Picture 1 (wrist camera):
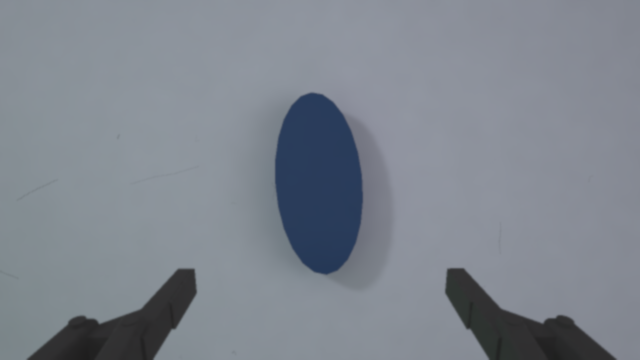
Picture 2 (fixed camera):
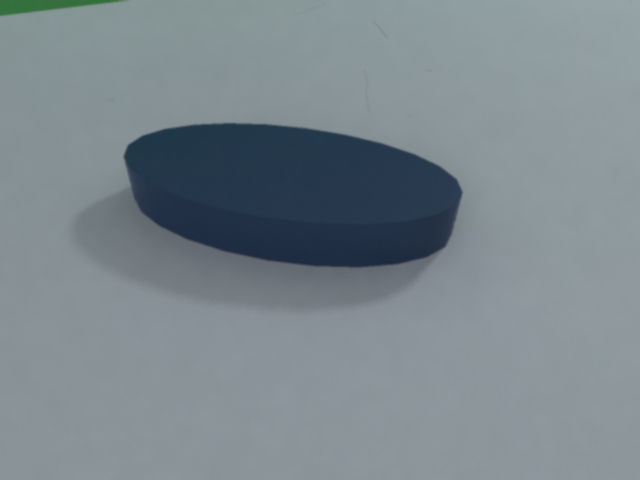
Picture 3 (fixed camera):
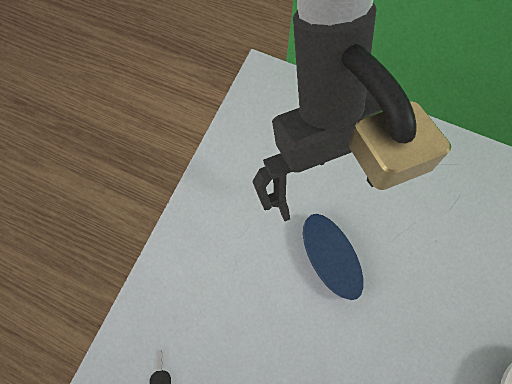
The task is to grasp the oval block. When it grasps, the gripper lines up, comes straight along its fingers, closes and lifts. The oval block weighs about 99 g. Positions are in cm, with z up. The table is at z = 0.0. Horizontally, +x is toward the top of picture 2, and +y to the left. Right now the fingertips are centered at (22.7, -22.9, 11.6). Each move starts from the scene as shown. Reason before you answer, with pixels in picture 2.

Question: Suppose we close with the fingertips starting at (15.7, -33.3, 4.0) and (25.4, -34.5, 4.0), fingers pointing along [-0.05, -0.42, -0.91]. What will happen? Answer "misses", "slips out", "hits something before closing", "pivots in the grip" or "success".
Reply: Open fingertips: (458, 225) and (439, 70)
Their height above the table: 4.0 cm
Way in: clear.
Between the pads: nothing. They close 2.0 cm short of it.
Answer: misses

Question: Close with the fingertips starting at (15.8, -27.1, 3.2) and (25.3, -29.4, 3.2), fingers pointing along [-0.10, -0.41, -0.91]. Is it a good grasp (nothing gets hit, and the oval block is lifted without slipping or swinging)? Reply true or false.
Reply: Open fingertips: (224, 236) and (311, 84)
Their height above the table: 3.2 cm
Way in: clear.
Between the pads: nothing. They close 1.2 cm short of it.
Answer: false

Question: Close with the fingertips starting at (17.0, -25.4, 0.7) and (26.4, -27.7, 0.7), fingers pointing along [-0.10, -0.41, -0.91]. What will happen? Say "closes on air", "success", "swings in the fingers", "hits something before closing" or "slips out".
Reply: Open fingertips: (182, 272) and (272, 125)
Their height above the table: 0.7 cm
Way in: clear.
The fingers overlap it by 1.6 cm from their tips.
Width at the pads: 5.5 cm
Once gripped, the pads press on it about 5° from head-on.
Weight: about 99 g
Center of mass: (288, 189)
The pads can hold that.
Answer: success

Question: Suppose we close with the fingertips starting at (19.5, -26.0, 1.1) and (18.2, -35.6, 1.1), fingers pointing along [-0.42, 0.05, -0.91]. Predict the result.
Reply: Open fingertips: (209, 213) and (493, 243)
Their height above the table: 1.1 cm
Way in: a finger hits the oval block at (197, 178).
Answer: A finger hits the oval block on the way in.

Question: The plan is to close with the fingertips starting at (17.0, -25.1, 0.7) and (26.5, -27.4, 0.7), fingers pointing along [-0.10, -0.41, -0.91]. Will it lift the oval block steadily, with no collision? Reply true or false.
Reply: Open fingertips: (173, 272) and (266, 125)
Their height above the table: 0.7 cm
Way in: clear.
The fingers overlap it by 1.7 cm from their tips.
Width at the pads: 5.4 cm
Once gripped, the pads press on it about 10° from head-on.
Weight: about 99 g
Center of mass: (288, 189)
The pads can hold that.
Answer: true
